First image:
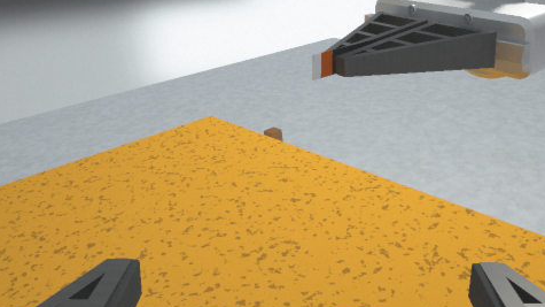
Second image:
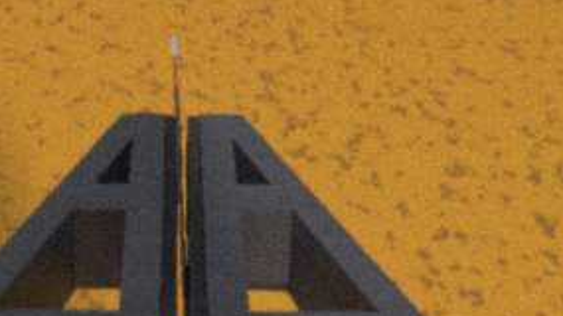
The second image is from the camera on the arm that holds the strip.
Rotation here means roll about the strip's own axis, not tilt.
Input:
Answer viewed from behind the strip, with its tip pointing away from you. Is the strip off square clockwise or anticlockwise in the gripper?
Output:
anticlockwise

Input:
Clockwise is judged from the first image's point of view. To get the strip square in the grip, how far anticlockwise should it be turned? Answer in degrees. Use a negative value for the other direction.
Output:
4

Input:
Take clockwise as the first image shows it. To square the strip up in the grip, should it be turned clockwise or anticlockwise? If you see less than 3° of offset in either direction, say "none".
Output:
anticlockwise
